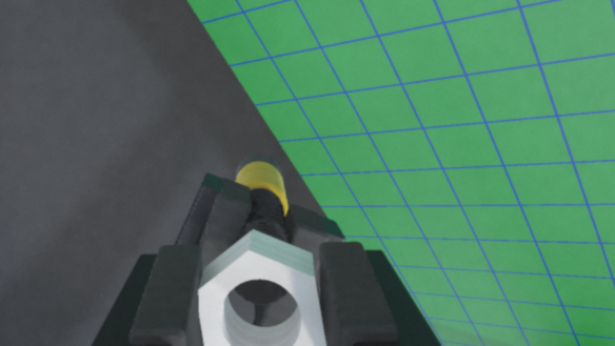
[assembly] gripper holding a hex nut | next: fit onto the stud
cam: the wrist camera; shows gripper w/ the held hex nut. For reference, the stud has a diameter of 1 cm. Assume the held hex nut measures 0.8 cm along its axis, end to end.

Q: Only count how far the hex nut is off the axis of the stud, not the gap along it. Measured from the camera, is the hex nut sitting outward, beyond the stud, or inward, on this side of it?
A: Outward

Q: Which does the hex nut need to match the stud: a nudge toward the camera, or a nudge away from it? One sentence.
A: It needs a nudge toward the camera.

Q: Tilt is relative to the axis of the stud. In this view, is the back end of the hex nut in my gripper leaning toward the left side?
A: Yes

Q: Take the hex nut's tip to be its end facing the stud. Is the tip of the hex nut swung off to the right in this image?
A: Yes.
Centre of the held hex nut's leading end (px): (263, 290)
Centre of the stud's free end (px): (262, 274)
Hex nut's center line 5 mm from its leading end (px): (261, 306)
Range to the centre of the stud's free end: 9.1 cm
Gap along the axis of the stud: 2.2 mm
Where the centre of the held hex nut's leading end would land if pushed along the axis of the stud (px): (263, 284)
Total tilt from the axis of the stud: 4 degrees
